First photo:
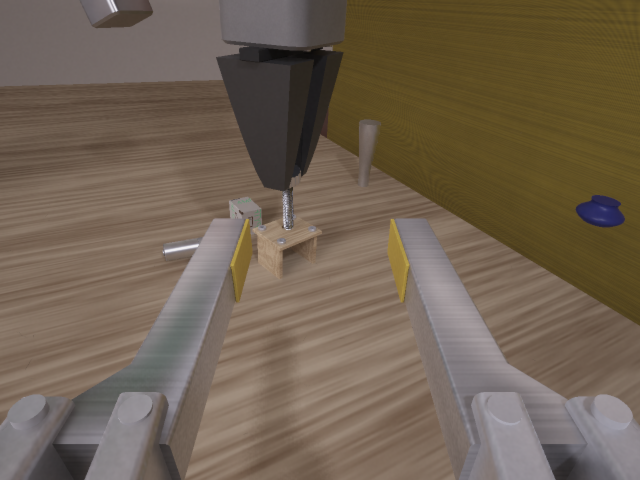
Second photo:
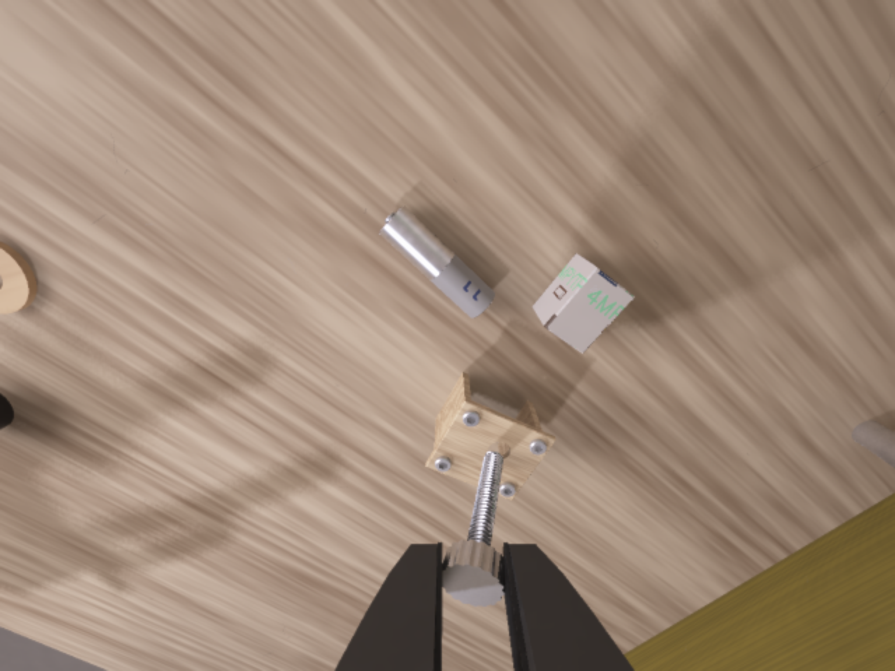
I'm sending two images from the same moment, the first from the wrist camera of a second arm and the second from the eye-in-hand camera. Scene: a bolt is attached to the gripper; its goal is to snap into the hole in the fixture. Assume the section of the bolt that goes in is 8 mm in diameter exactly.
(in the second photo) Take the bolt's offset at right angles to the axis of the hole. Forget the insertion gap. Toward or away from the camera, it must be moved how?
Toward the camera
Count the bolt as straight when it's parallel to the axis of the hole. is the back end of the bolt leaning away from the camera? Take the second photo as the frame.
yes
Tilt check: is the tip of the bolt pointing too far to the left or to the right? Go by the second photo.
right
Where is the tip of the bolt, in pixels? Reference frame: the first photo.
(288, 226)
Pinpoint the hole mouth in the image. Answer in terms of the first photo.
(287, 227)
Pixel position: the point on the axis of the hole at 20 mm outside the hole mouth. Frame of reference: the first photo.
(287, 204)
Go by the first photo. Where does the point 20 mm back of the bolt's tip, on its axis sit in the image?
(288, 207)
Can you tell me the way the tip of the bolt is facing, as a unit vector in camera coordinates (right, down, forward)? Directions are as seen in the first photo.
[-0.04, 0.71, 0.71]
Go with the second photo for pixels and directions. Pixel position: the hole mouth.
(499, 450)
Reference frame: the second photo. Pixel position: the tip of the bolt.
(494, 457)
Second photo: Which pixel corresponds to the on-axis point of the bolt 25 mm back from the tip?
(485, 507)
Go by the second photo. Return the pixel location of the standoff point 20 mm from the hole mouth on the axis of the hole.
(505, 486)
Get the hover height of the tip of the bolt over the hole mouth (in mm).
1.9
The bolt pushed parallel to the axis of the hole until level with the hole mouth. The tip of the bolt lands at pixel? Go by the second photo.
(493, 454)
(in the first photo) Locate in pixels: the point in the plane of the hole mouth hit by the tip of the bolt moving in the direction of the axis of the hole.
(288, 228)
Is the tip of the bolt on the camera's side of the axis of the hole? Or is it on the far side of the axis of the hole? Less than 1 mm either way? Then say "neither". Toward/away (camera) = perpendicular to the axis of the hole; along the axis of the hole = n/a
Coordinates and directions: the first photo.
camera's side
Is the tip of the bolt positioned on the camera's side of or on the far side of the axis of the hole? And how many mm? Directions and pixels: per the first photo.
2.9 mm to the camera's side
